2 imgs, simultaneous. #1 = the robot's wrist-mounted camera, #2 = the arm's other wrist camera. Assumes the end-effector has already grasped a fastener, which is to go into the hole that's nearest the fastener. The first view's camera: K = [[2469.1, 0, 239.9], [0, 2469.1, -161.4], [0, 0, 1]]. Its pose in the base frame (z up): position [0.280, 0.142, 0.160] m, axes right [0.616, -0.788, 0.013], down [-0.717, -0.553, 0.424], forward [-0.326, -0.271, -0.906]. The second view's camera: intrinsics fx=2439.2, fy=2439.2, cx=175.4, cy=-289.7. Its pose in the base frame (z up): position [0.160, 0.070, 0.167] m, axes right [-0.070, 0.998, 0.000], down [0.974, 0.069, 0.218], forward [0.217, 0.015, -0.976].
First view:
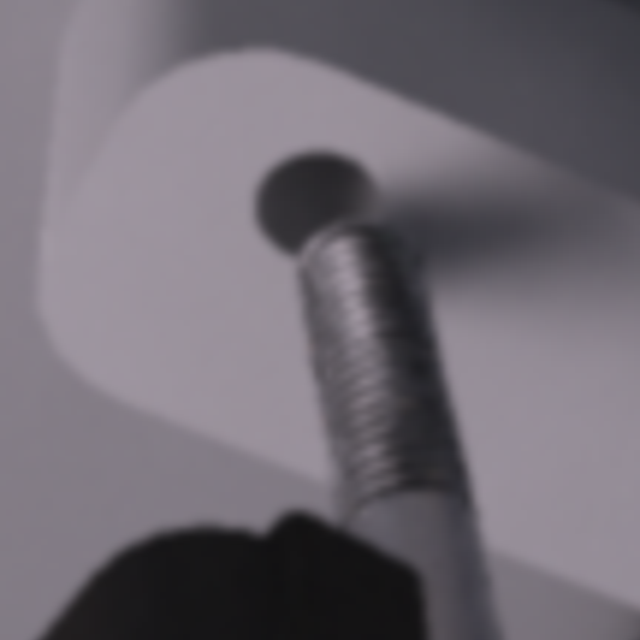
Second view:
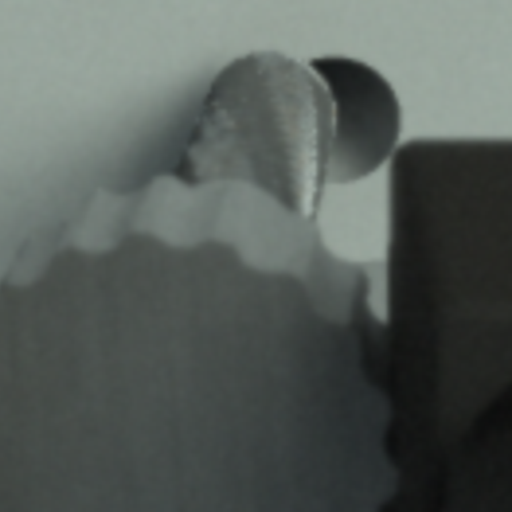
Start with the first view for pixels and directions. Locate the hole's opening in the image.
(318, 206)
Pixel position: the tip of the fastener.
(358, 263)
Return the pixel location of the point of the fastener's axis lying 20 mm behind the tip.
(404, 504)
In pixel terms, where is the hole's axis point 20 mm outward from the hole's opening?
(333, 406)
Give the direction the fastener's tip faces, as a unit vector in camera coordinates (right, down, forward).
[-0.09, -0.54, 0.84]
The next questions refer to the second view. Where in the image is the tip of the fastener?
(270, 112)
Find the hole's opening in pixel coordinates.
(333, 120)
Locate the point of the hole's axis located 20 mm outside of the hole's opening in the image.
(357, 267)
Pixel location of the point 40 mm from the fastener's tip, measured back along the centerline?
(181, 402)
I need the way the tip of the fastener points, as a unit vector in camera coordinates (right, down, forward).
[0.14, -0.15, 0.98]
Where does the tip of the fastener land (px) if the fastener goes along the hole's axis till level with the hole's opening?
(269, 102)
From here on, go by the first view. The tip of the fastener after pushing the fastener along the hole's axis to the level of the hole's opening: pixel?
(356, 247)
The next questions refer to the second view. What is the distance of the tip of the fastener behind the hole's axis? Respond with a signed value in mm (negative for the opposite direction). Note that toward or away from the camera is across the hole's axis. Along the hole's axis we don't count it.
-2
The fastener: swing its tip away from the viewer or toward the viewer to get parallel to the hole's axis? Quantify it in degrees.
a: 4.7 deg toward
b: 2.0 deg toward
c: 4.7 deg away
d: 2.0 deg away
a
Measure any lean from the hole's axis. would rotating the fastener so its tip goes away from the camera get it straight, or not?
no
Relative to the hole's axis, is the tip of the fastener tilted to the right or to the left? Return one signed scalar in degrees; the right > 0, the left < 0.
7.2
